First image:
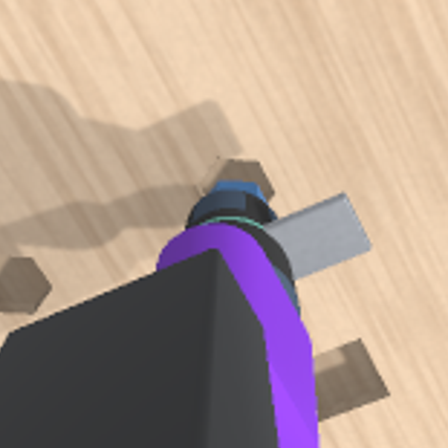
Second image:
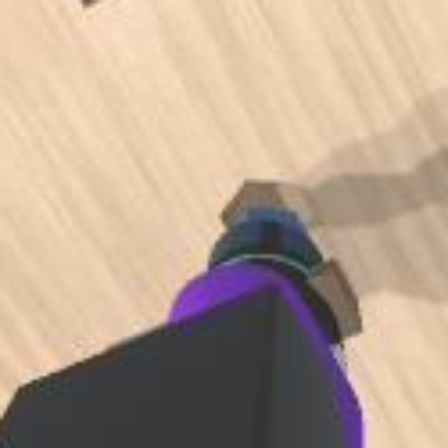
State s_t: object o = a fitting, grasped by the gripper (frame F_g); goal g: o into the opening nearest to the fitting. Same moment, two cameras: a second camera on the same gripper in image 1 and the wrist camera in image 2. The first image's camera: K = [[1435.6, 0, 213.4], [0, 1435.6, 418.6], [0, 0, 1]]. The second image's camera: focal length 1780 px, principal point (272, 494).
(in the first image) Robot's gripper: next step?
It's lined up and straight, so guide it straight in.
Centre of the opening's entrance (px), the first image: (235, 191)
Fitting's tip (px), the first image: (234, 204)
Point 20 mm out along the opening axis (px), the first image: (236, 312)
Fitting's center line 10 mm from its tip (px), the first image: (235, 263)
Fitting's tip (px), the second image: (269, 237)
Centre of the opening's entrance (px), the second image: (269, 220)
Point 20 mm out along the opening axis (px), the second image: (266, 371)
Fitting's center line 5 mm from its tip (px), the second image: (268, 273)
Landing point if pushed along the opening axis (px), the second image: (269, 220)
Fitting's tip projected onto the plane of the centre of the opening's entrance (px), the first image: (234, 190)
